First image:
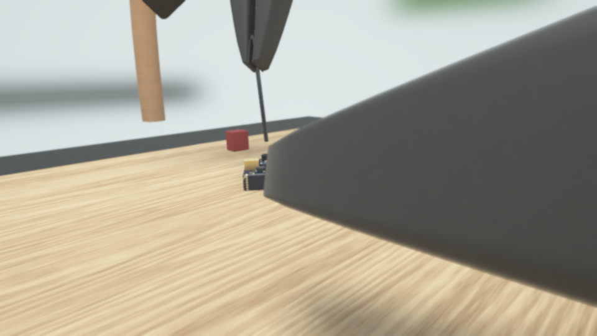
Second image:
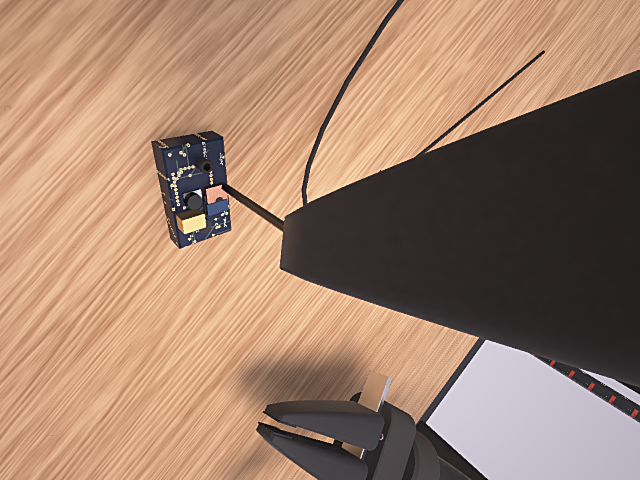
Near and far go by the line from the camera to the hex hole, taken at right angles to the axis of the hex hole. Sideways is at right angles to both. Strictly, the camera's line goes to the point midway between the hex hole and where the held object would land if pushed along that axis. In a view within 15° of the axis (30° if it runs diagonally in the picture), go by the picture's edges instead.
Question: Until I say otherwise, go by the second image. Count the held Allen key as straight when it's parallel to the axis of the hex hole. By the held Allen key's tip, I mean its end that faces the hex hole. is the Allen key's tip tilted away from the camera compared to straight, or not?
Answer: yes
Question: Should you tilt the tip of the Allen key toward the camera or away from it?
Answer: toward
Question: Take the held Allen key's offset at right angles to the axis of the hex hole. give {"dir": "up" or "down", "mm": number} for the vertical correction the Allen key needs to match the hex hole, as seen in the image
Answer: {"dir": "up", "mm": 2}
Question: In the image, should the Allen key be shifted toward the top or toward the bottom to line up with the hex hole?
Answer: Toward the top
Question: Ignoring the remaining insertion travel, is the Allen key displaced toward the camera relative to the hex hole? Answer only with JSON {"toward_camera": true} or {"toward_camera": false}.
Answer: {"toward_camera": false}
